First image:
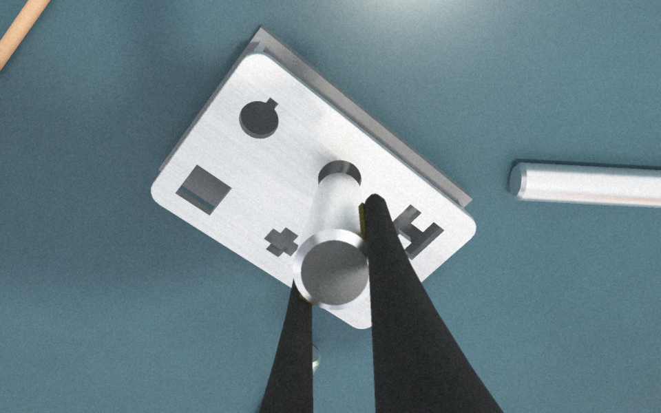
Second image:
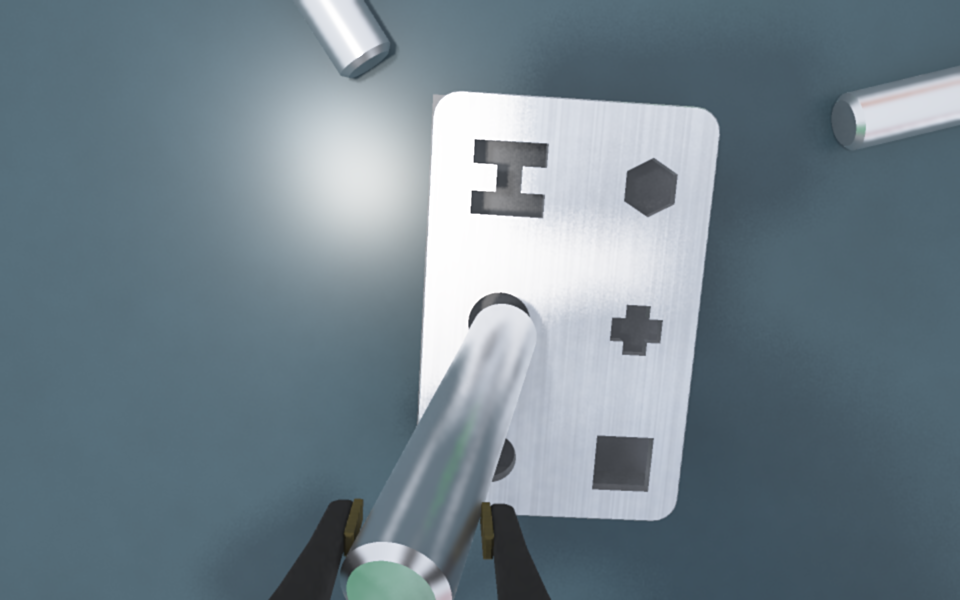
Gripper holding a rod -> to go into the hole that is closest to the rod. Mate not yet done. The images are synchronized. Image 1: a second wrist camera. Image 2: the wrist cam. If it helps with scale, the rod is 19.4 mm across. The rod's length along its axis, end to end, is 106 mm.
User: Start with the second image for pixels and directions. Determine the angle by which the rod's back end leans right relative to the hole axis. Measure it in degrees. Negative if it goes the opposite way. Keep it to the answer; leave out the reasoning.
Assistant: -14
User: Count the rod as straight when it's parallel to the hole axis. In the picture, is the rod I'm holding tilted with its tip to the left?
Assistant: No
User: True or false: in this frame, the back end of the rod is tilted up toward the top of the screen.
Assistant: False
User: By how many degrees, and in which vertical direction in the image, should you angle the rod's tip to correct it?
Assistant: 12° down
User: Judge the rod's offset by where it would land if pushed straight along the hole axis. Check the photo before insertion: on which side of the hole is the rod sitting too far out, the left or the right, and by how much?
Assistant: The right, 1.0 mm
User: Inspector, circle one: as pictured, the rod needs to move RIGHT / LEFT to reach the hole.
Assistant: Left
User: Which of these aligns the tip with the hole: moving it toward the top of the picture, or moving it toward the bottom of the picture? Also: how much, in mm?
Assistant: 0.0 mm
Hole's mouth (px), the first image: x=339, y=180
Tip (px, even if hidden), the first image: x=338, y=194
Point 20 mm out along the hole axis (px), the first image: x=340, y=201
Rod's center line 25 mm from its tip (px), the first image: x=338, y=205
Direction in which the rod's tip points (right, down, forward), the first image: [0.02, -0.19, 0.98]
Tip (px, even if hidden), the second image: x=505, y=331
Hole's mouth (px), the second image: x=499, y=323
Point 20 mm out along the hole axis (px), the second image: x=503, y=337
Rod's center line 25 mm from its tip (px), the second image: x=488, y=370
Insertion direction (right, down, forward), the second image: [-0.03, -0.18, 0.98]
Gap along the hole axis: 12.4 mm
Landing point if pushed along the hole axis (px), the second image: x=502, y=323
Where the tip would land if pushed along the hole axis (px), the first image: x=338, y=181
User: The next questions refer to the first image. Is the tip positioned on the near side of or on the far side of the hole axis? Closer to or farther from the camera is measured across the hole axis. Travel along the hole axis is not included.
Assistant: Far side
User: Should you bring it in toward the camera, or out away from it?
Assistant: In toward the camera
